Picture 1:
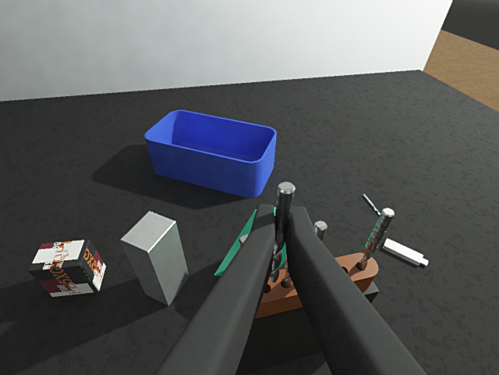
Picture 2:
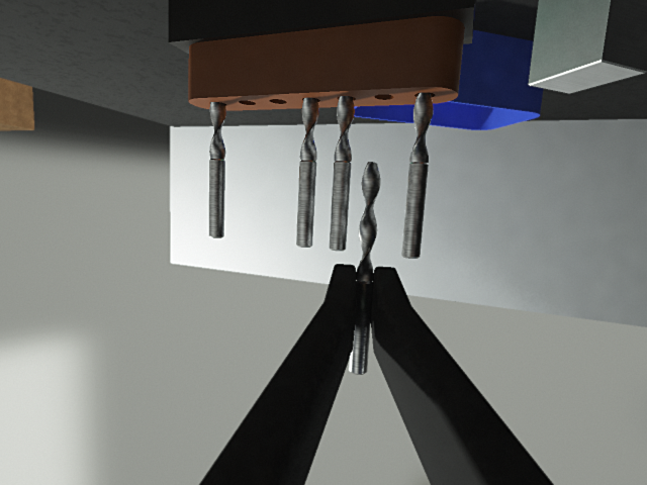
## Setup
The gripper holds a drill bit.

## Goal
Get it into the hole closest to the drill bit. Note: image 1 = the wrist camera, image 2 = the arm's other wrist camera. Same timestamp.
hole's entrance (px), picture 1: (265, 288)
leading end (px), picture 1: (272, 277)
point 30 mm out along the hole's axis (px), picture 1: (268, 259)
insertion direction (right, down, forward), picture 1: [-0.03, 0.73, 0.68]
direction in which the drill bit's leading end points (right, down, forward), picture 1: [-0.02, 0.69, 0.72]
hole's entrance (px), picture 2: (384, 97)
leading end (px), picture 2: (372, 163)
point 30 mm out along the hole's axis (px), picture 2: (377, 191)
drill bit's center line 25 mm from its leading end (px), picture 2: (367, 242)
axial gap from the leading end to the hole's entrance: 22 mm
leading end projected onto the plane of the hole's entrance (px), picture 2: (377, 91)
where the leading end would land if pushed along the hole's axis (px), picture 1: (270, 297)

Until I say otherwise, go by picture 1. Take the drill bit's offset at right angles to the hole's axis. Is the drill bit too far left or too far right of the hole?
right

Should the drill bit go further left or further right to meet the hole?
left

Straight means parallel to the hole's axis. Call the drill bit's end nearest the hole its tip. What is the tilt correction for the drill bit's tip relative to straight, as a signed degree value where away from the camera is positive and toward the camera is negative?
-3°

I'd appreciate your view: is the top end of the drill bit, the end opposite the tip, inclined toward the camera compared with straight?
Yes

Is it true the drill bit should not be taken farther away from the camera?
No

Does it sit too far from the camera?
No.

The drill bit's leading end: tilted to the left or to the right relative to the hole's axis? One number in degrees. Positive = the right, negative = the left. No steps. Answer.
0

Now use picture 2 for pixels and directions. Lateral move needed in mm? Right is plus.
2 mm

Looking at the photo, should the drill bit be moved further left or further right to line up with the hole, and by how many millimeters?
Further right, 2 mm
